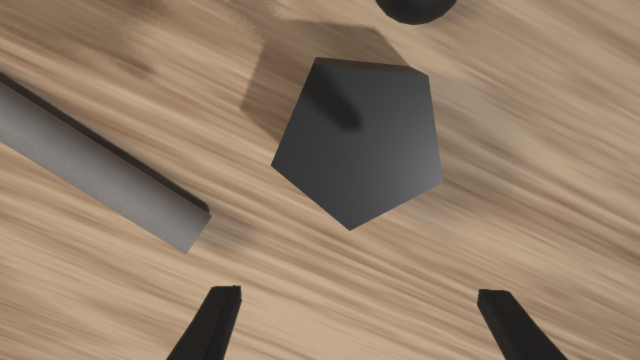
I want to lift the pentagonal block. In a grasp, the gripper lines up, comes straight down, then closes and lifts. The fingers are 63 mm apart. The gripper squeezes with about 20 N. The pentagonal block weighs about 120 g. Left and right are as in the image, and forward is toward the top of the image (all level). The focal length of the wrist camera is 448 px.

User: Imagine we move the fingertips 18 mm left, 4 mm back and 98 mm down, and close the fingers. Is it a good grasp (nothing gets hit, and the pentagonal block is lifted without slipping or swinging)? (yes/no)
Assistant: no

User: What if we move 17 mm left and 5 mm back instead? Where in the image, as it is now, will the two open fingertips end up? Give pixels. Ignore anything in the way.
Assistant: (181, 307) and (412, 310)
